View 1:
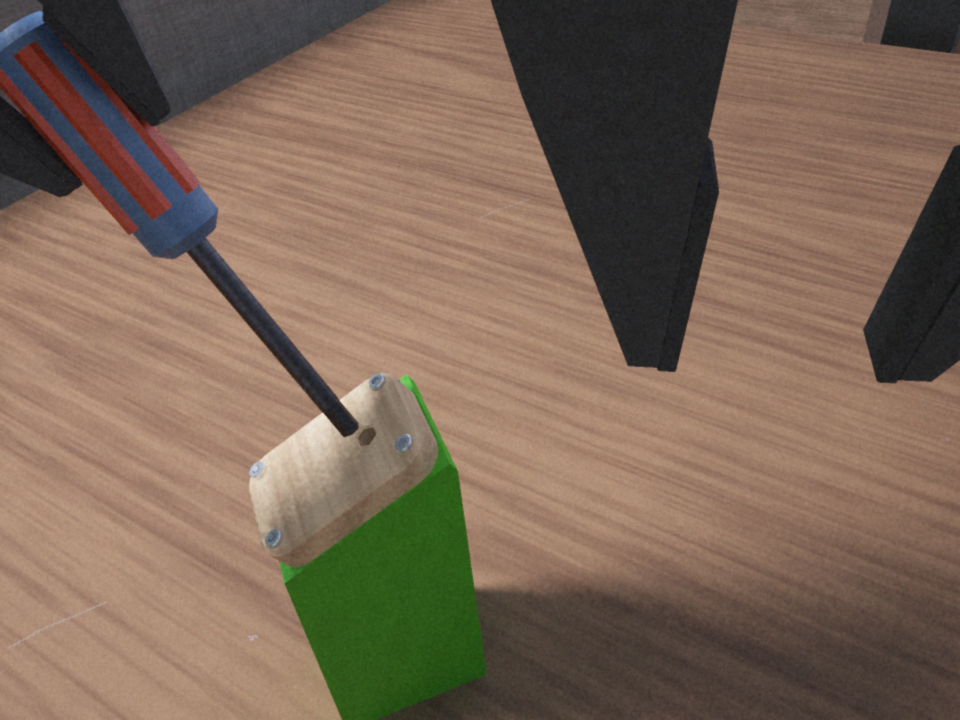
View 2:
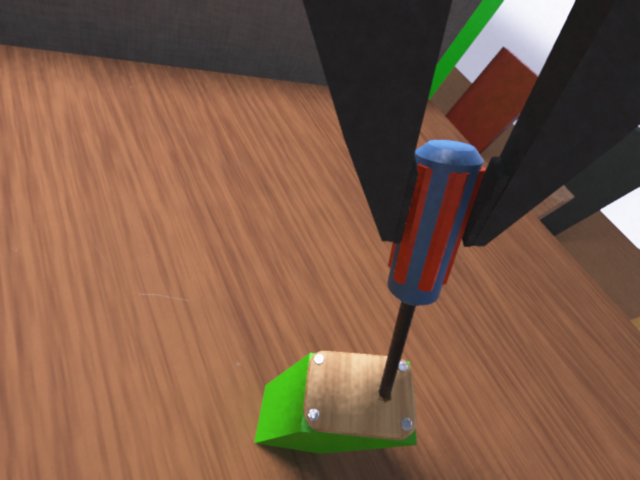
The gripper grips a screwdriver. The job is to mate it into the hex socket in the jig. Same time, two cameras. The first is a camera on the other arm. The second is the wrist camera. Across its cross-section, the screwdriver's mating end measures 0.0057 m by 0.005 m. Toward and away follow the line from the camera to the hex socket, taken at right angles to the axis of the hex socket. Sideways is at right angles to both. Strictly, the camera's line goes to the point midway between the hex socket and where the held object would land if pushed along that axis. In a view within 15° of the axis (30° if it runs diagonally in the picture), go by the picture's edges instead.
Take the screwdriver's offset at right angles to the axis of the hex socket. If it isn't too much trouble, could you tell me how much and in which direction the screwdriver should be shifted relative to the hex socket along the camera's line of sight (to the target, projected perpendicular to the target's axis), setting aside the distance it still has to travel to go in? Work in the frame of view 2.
1.3 mm away from the camera

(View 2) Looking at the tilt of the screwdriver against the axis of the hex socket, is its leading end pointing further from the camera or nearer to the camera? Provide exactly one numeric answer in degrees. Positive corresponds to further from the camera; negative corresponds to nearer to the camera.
-19
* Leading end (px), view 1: [351, 430]
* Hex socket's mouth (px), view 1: [365, 435]
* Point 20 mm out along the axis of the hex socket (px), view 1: [320, 398]
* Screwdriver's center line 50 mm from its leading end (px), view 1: [229, 285]
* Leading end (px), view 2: [384, 394]
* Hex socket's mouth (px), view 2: [384, 395]
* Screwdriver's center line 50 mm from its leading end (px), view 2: [404, 318]
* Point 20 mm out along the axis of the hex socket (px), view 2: [390, 384]
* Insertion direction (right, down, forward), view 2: [0.04, 0.64, 0.77]
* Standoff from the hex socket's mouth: 5.4 mm
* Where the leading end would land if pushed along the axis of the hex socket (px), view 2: [382, 396]
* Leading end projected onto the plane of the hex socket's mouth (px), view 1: [363, 440]
